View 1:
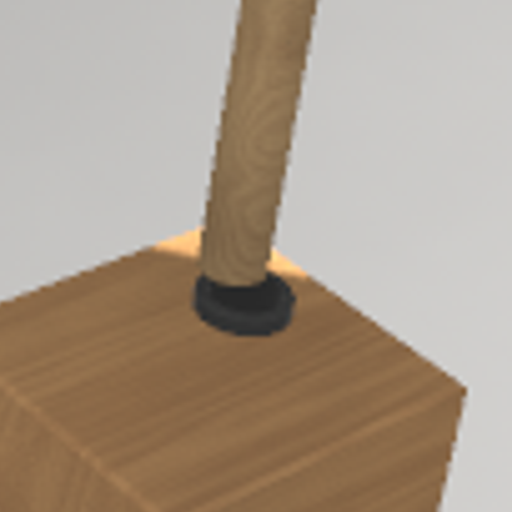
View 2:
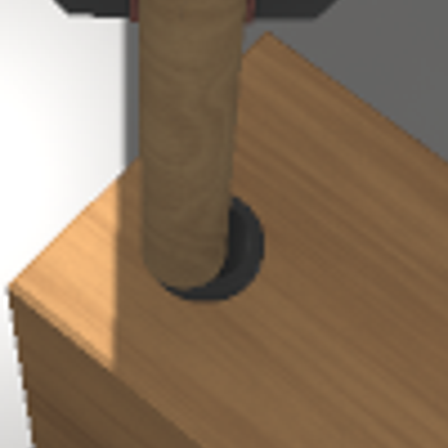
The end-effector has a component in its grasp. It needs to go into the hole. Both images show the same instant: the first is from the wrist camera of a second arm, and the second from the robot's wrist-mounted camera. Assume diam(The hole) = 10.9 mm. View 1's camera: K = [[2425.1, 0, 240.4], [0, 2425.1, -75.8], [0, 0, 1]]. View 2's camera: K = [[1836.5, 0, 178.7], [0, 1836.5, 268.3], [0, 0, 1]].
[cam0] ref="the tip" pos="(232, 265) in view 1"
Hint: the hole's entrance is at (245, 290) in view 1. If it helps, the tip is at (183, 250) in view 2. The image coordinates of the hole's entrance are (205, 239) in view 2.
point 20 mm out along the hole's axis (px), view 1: (267, 169)
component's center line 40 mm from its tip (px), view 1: (276, 16)
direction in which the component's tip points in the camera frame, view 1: [-0.15, 0.89, 0.42]
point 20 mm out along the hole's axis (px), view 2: (210, 157)
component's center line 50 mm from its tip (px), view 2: (191, 14)
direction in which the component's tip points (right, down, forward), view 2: [-0.01, 0.44, 0.90]
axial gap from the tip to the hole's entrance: 2 mm
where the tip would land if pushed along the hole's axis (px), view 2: (183, 257)
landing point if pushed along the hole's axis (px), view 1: (230, 277)

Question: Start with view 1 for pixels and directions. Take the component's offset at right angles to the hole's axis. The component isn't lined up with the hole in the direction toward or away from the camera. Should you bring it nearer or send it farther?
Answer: Nearer

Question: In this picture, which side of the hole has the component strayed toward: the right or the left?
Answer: It has strayed toward the left.

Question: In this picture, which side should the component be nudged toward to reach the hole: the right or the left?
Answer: It should be nudged toward the right.

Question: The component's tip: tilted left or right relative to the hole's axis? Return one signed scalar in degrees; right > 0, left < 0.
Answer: 0
